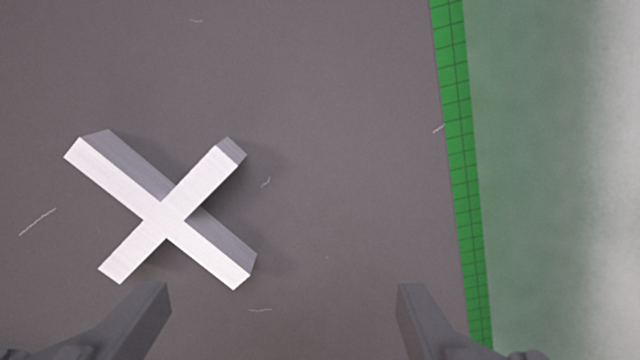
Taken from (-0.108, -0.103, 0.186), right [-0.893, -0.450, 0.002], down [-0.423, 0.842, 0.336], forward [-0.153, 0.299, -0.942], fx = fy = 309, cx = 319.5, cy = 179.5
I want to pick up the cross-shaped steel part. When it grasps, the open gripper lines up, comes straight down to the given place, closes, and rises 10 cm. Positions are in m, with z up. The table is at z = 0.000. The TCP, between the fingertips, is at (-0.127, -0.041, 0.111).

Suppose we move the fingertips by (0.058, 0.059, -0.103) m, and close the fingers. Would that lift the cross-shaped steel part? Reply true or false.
true

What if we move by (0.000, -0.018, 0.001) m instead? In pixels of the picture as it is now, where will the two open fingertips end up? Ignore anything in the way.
(187, 252) and (430, 254)

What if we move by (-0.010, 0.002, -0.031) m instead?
(227, 256) and (396, 257)

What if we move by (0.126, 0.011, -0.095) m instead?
(15, 102) and (141, 104)
